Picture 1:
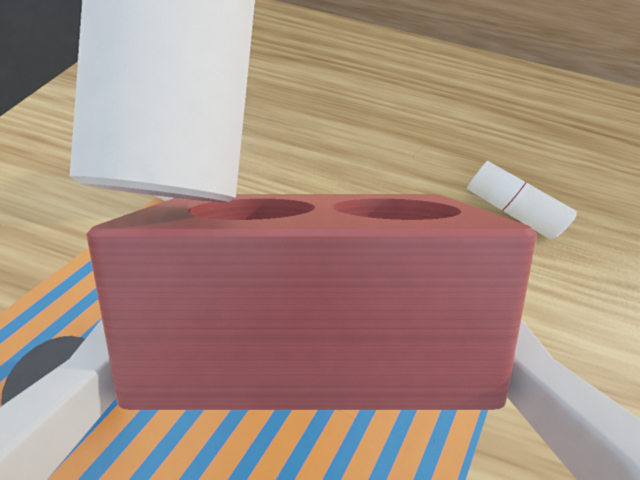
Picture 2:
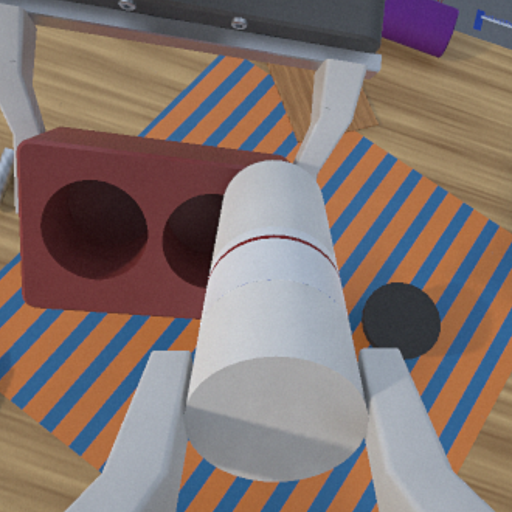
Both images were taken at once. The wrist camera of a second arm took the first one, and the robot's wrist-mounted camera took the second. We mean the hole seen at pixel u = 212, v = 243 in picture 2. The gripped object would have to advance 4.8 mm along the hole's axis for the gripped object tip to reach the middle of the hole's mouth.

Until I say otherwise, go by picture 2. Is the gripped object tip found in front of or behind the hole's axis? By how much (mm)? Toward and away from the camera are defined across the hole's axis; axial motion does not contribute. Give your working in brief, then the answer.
Picture 2: leading end at (273, 207), hole at (212, 243)
Picture 1: leading end at (160, 194), hole at (253, 207)
Let g be the gap along the axis, d the offset away from picture 2's camera, and s the offset to the right in picture 2
s ≈ 19.6 mm
In picture 2 it looks -7.8 mm out along the axis: 0.3 g + 0.93 d - 0.21 s = -7.8
In picture 1 it looks 3.0 mm out along the axis: 0.99 g + 0.16 d - 0.04 s = 3.0
Solving: g = 4.7 mm, d = -5.5 mm
=> 5.5 mm in front
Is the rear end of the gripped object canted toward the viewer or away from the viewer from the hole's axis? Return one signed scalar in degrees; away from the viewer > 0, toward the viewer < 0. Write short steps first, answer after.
If it were straight, the gripped object would be seen about 16° from end-on
It's seen about 25° from end-on
Its rear end leans 25 - 16 = 9° away from the viewer, so its leading end points toward the viewer
=> 9
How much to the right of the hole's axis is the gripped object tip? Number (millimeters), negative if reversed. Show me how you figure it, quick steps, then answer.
Leading end at (273, 207), hole at (212, 243)
Gap along the axis ≈ 4.8 mm
Pushed straight in, it lands at (270, 203)
Its miss has a component of 67.6 px to the right
Scale that way ≈ 3.45 px/mm
Offset = 67.6 / 3.45 = 19.6 mm
=> 19.6
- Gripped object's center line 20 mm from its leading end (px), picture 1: (169, 88)
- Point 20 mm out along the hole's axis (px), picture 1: (249, 116)
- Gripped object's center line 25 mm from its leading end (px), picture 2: (273, 252)
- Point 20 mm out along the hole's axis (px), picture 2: (215, 266)
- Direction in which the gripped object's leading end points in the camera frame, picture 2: [0.01, -0.57, 0.82]
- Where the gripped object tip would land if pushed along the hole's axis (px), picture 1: (163, 218)
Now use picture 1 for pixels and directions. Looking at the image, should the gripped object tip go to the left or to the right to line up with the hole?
Right
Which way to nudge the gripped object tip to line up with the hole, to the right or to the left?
Right
